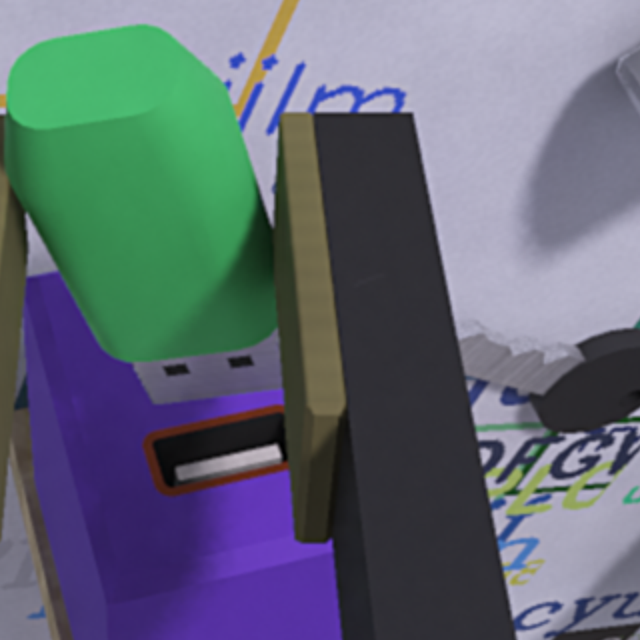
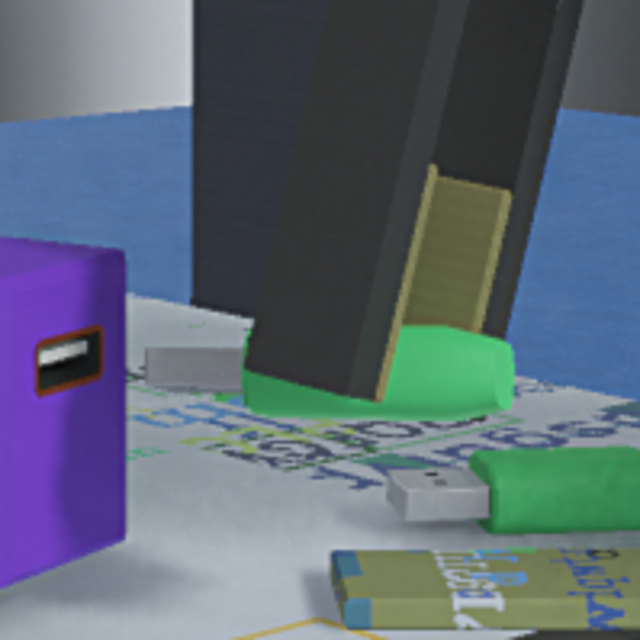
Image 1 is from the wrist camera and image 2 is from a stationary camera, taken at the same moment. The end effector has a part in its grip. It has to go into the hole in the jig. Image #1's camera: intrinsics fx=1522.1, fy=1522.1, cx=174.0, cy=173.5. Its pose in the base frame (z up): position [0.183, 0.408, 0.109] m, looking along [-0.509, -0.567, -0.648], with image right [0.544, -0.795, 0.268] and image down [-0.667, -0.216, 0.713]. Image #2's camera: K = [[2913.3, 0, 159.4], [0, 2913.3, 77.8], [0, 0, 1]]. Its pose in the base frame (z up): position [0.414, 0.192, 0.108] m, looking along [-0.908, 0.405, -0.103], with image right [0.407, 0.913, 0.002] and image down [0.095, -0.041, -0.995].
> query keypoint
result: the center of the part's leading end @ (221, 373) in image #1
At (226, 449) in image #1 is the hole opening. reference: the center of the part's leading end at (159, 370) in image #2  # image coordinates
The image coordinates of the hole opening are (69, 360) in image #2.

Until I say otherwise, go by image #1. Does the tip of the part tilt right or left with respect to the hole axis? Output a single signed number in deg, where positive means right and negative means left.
13.9

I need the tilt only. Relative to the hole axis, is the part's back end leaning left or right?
Left

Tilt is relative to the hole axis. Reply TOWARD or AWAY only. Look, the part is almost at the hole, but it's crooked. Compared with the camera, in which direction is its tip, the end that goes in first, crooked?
AWAY

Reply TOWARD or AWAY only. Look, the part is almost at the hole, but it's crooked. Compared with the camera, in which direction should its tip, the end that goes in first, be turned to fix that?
TOWARD

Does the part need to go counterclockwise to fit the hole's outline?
Yes

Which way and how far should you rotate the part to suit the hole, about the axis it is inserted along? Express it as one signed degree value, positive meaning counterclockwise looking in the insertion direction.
+15.3°

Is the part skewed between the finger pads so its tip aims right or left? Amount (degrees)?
Right, 13.1°
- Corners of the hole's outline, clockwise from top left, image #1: (150, 440), (284, 410), (302, 458), (165, 489)
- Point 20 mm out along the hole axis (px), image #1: (239, 313)
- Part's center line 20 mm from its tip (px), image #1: (167, 248)
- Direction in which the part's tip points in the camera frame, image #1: [0.23, 0.57, 0.79]
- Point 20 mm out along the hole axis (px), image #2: (212, 379)
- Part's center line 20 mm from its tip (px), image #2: (326, 372)
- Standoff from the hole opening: 12.0 mm
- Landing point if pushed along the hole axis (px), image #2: (74, 359)
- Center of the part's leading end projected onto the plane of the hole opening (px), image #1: (215, 451)

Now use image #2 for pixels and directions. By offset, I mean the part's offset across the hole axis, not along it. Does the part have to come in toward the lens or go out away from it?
in
